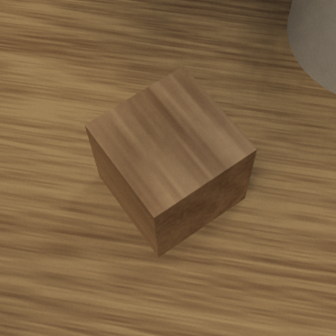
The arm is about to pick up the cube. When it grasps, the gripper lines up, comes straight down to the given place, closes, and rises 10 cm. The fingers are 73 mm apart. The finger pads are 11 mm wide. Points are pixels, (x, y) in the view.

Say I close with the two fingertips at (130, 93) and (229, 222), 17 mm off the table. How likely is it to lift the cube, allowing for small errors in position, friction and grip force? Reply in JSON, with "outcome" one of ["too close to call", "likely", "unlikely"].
{"outcome": "likely"}
